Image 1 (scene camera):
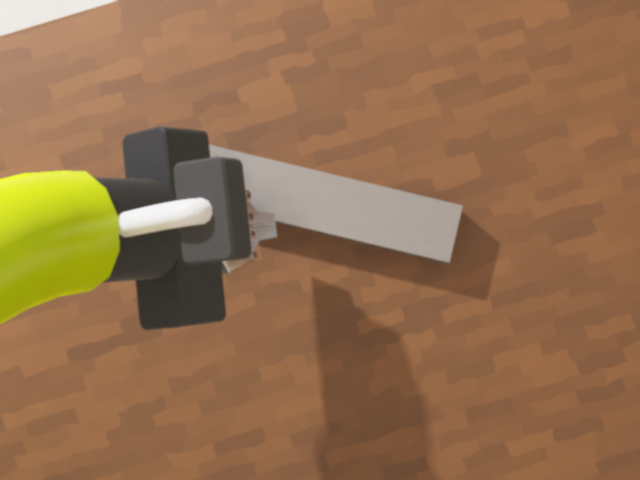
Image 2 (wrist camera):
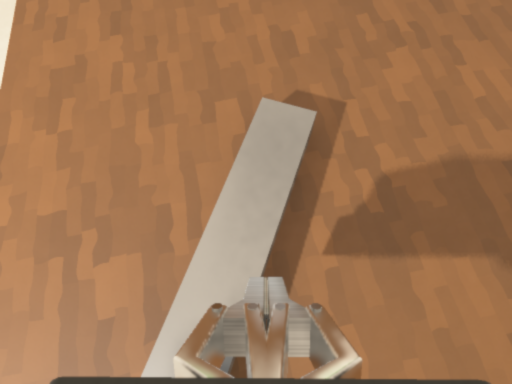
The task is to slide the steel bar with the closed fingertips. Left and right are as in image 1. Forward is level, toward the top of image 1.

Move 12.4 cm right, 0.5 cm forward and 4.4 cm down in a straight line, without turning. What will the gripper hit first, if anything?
The steel bar
